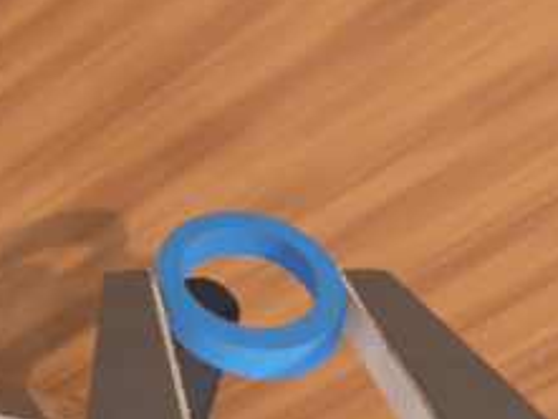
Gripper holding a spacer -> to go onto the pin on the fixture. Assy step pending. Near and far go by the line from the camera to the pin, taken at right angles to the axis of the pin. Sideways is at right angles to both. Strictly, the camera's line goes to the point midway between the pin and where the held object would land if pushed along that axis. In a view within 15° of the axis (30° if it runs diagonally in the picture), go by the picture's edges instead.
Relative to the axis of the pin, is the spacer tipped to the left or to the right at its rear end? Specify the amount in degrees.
12 deg left
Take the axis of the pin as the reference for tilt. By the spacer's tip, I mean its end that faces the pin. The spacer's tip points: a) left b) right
b
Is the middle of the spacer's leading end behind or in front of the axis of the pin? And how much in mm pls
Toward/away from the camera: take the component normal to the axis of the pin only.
1 mm in front
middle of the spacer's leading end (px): (247, 302)
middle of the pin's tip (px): (209, 298)
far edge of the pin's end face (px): (214, 281)
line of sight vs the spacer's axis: 46 deg
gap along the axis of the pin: 2 mm
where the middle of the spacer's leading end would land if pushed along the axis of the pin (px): (242, 318)
